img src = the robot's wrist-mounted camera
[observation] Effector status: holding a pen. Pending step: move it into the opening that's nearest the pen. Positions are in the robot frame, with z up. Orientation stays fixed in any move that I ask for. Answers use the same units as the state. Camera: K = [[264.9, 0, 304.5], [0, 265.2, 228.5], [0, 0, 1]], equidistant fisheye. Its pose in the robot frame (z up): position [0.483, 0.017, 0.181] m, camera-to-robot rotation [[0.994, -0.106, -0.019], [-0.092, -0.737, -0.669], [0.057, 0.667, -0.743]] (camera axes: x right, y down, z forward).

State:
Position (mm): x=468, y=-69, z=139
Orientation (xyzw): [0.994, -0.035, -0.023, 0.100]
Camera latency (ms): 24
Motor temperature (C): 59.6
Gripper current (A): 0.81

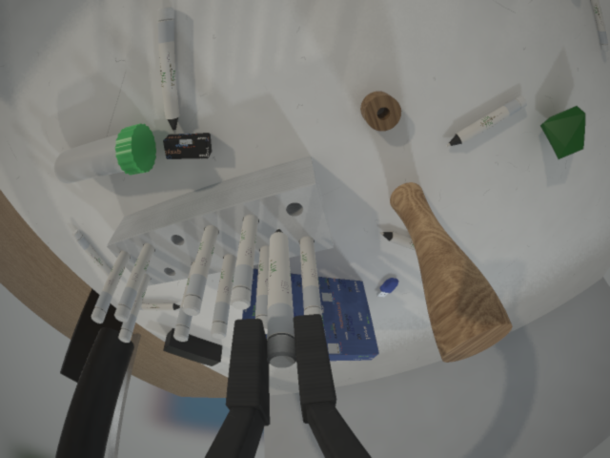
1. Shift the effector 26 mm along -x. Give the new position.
x=442, y=-69, z=139
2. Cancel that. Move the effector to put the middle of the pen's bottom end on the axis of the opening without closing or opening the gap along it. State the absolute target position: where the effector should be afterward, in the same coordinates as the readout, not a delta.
x=478, y=-71, z=139
